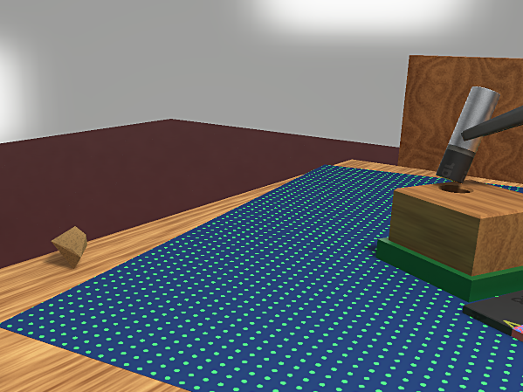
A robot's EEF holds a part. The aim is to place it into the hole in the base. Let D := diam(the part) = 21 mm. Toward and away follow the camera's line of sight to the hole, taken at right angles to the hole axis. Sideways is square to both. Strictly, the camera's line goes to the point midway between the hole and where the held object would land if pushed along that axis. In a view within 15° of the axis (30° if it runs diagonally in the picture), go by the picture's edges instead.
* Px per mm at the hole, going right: 1.4
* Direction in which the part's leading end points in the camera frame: [-0.33, 0.93, 0.18]
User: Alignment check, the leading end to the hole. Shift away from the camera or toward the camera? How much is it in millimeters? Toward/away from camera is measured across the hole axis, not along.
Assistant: Unclear from this view: somewhere between 16 mm toward and 2 mm toward. A closer look or another angle would help.
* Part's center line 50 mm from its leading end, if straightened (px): [457, 113]
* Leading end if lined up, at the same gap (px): [456, 182]
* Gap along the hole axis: 5 mm
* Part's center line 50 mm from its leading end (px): [475, 116]
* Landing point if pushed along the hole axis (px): [448, 186]
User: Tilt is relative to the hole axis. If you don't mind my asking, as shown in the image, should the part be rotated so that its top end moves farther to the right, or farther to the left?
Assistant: Its top end should move 14° farther to the left.
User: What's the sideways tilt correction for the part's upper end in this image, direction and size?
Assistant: Left, 14°
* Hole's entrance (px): [455, 189]
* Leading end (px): [448, 179]
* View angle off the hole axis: 77°
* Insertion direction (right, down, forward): [-0.01, 0.95, 0.32]
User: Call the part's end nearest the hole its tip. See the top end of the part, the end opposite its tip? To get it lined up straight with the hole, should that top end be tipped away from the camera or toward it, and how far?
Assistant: Toward the camera, 14 degrees.
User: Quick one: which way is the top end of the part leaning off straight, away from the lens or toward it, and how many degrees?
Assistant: Away from the lens, 14°
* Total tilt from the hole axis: 20°
